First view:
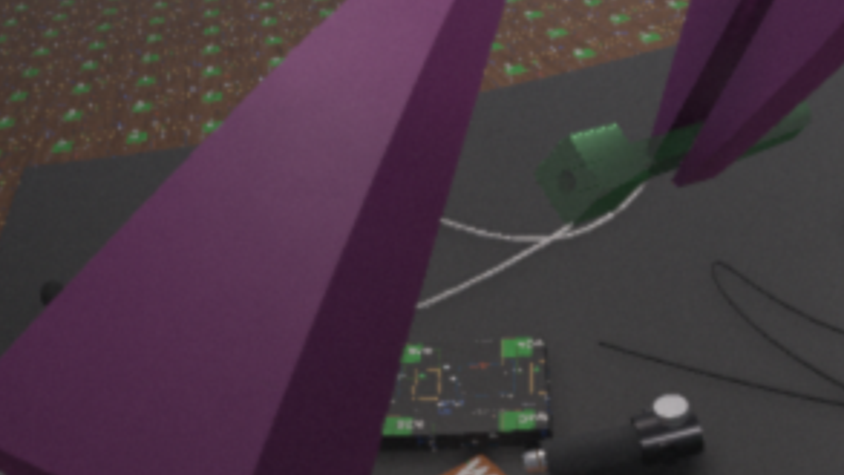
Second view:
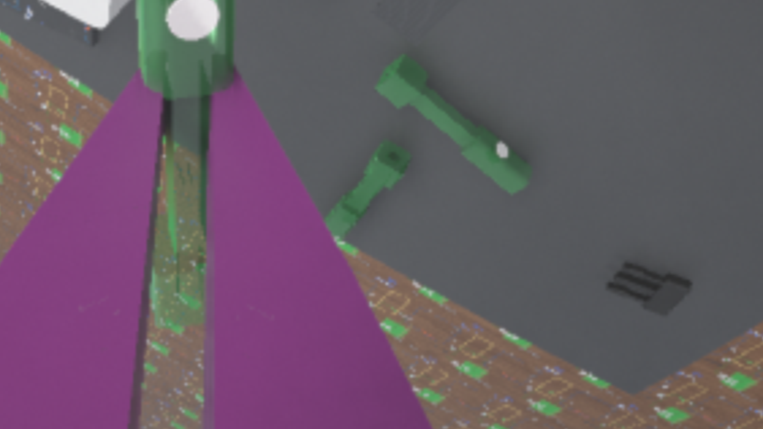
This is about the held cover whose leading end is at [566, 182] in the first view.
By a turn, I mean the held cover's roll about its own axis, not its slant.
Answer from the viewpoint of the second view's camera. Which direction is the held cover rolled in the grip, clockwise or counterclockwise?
Counterclockwise
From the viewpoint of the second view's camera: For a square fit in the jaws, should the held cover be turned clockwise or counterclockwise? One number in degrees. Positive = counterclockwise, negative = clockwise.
-11
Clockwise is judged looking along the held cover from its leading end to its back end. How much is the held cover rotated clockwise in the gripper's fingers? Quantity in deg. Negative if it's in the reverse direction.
11
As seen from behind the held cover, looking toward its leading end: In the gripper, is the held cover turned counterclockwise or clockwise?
Counterclockwise
